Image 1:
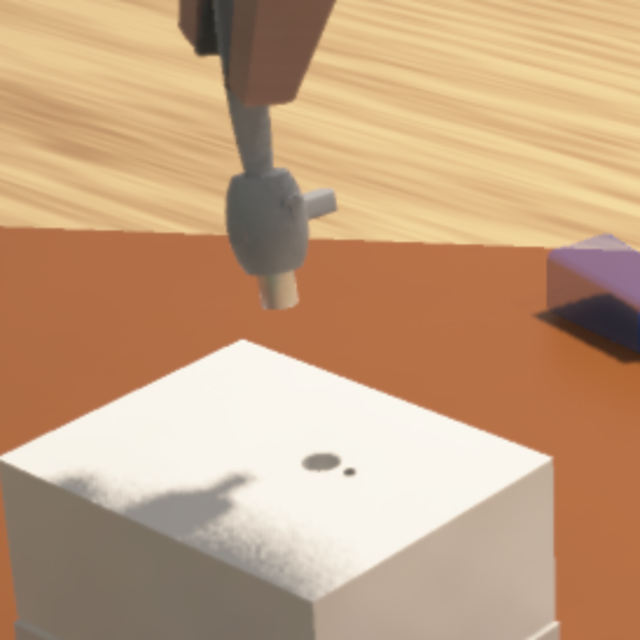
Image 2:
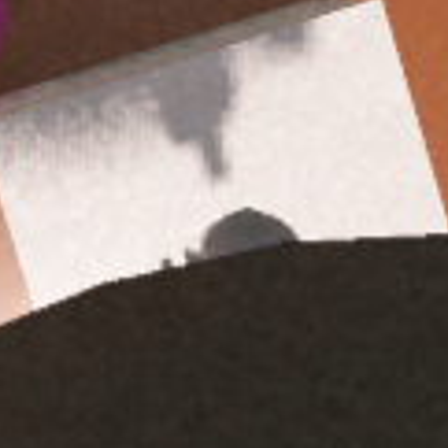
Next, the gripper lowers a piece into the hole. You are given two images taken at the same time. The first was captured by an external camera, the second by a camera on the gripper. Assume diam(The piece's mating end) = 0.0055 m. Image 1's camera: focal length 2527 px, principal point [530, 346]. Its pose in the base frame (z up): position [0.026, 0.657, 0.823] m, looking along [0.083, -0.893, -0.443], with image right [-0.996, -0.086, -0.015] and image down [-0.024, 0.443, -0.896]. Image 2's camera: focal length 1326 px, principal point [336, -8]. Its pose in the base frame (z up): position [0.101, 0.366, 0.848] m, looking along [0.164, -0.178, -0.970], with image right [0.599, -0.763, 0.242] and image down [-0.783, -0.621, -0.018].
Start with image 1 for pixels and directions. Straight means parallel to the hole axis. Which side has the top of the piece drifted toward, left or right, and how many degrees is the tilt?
Left, 5°
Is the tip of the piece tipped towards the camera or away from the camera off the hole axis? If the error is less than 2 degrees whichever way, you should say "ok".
Towards
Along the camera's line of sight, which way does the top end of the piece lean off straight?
Away from the camera
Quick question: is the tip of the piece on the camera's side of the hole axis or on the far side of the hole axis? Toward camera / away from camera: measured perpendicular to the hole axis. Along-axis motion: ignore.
Camera's side
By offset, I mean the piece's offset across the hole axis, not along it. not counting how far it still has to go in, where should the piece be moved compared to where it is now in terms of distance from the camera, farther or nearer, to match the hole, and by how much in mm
farther, 5.0 mm
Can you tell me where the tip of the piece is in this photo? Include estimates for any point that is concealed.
[280, 305]
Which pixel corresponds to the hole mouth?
[320, 461]
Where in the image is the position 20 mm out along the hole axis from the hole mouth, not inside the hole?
[313, 345]
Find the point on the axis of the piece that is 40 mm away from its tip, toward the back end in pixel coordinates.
[238, 37]
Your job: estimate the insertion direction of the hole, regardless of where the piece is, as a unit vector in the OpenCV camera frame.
[0.02, 0.90, 0.44]
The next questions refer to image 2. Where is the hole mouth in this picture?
[203, 250]
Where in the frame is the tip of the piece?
[216, 241]
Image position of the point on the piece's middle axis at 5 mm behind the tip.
[230, 247]
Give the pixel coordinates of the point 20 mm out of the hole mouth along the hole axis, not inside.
[223, 274]
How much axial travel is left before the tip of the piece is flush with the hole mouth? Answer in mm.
29.5 mm
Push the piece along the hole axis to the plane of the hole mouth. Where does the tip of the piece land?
[188, 211]
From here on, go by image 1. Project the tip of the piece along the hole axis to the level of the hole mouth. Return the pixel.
[291, 479]
